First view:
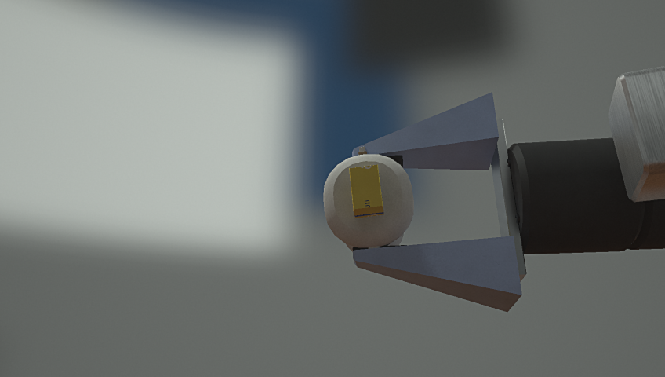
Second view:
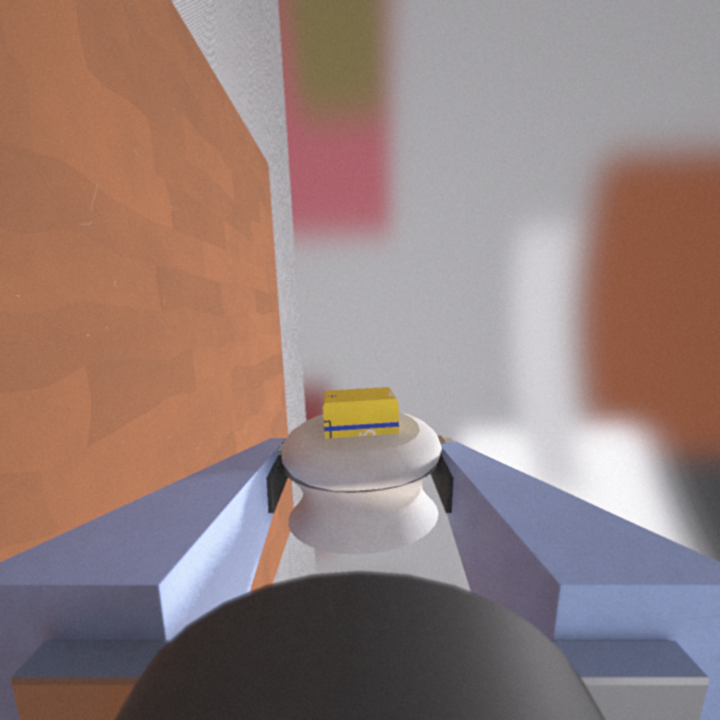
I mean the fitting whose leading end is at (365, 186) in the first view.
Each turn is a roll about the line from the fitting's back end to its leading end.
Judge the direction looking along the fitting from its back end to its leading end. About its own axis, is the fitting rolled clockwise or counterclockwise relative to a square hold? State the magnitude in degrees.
Clockwise, 5°
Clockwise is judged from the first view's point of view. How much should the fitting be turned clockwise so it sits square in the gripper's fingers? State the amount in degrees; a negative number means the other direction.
5
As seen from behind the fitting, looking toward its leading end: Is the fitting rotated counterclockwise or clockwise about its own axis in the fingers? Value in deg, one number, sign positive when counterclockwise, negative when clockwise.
-5
